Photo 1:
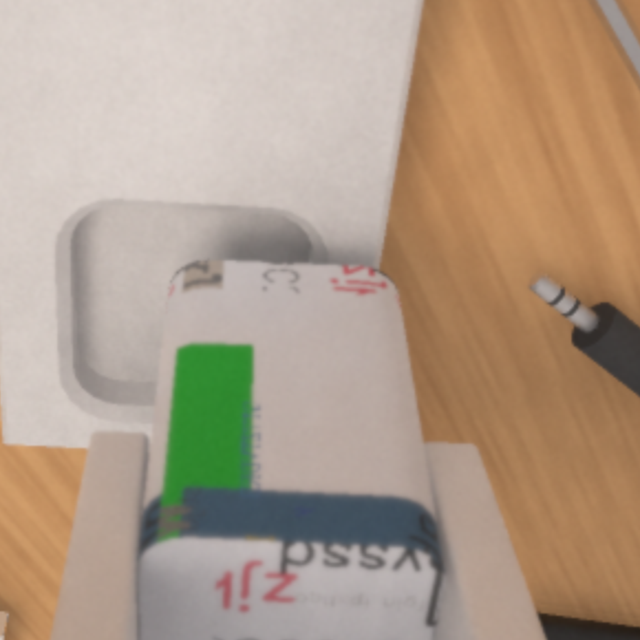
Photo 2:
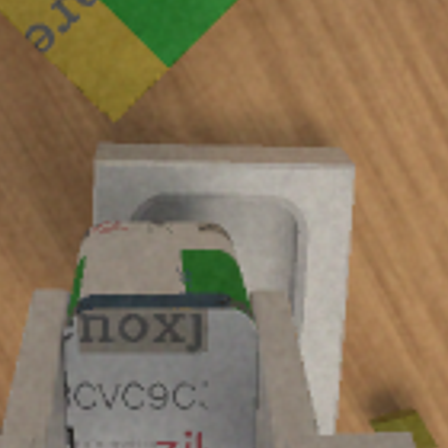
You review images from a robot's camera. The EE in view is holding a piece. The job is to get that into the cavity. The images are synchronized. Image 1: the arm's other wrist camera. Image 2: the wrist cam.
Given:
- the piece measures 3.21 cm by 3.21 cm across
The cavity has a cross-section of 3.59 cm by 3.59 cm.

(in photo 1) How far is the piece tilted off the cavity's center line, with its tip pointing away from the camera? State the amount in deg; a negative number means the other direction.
0
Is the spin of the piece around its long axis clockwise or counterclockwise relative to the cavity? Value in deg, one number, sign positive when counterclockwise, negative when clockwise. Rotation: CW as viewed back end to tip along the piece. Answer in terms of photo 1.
1
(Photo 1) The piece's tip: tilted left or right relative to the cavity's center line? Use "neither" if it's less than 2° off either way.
neither
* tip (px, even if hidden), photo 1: [278, 357]
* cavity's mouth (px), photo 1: [188, 322]
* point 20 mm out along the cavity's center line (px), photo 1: [183, 401]
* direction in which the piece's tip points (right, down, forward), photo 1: [0.04, -0.63, 0.78]
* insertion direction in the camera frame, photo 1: [0.02, -0.62, 0.78]
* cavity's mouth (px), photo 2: [216, 280]
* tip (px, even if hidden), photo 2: [156, 294]
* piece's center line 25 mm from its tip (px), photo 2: [158, 335]
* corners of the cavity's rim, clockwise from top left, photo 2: [137, 201], [301, 204], [292, 356], [134, 354]
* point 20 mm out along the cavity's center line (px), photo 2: [221, 311]
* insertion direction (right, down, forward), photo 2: [0.00, -0.15, 0.99]
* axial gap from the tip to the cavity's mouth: 9 mm
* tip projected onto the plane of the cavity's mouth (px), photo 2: [156, 281]
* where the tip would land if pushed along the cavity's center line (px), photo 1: [276, 324]
